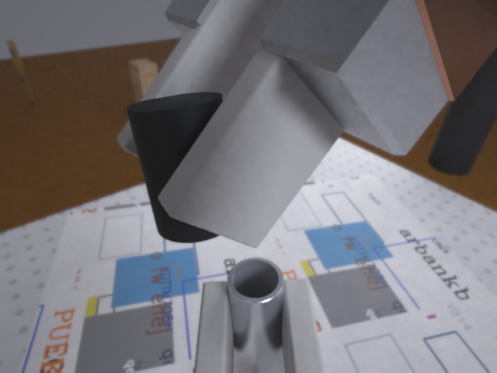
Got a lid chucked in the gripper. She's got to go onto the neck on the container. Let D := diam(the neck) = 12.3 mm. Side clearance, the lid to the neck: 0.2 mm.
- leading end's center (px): (198,221)
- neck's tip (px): (255,278)
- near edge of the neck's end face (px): (259,302)
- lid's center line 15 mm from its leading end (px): (184,150)
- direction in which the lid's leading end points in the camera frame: [0.11, 0.90, 0.42]
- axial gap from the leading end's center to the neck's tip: 13 mm
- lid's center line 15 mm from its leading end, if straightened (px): (187,156)
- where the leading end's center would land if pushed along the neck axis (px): (205,265)
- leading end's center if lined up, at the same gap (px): (253,233)
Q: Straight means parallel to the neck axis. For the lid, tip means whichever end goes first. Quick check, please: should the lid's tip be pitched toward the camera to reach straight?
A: No
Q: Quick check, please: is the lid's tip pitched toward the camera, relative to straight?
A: Yes
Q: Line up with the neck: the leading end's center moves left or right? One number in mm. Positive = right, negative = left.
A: 11
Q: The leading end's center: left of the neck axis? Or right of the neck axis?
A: left
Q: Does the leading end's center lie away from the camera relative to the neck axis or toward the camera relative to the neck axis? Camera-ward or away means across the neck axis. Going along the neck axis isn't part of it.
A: away
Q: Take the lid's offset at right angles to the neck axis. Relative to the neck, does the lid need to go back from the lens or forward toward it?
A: Forward toward the lens, 5 mm.
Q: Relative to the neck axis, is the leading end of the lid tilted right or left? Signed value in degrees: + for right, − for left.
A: 2
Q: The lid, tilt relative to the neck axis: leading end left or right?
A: right
